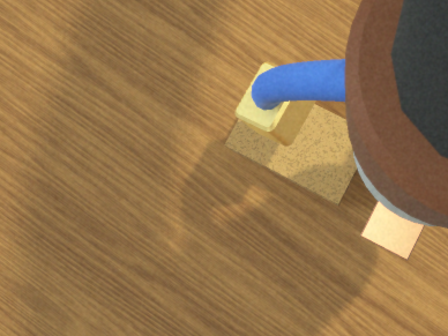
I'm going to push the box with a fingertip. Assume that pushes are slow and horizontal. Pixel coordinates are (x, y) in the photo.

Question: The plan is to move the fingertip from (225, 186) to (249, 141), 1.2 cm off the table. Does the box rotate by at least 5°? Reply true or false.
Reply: true
